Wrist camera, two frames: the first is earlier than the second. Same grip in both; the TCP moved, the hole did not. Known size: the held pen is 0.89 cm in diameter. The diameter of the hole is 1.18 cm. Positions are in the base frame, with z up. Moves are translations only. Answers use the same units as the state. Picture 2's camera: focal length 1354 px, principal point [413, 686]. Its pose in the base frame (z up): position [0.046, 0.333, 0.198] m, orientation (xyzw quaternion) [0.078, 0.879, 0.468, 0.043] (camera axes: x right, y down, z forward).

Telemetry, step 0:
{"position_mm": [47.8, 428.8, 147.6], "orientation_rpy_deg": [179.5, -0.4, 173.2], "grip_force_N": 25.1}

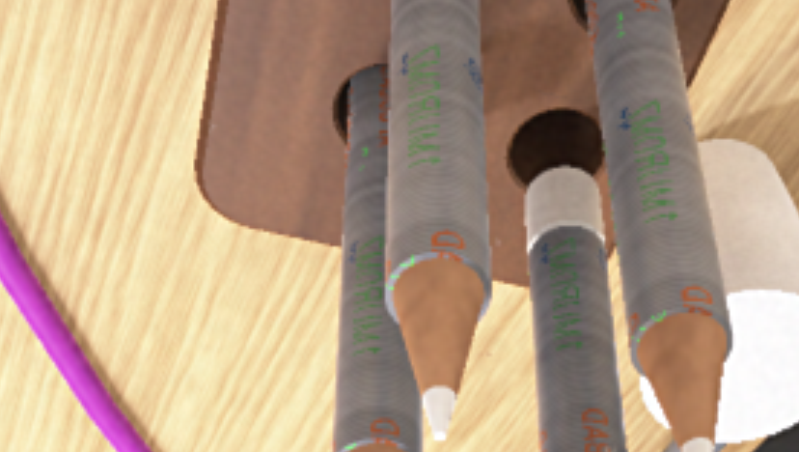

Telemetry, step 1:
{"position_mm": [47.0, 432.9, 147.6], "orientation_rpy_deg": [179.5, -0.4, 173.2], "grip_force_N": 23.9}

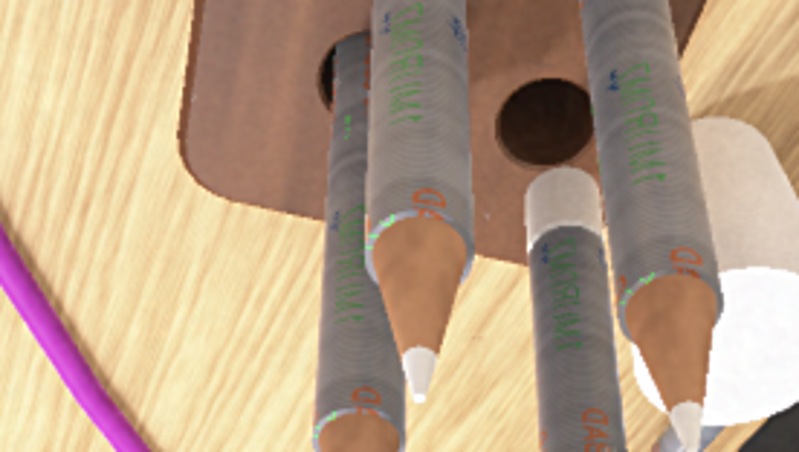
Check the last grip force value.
23.9 N
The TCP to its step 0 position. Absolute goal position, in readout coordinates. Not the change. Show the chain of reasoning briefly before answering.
Now at [47.0, 432.9, 147.6]
Move by [0.8, -4.1, 0.0]
x: 47.0 + 0.8 = 47.8
y: 432.9 - 4.1 = 428.8
z: 147.6 + 0.0 = 147.6
Answer: [47.8, 428.8, 147.6]
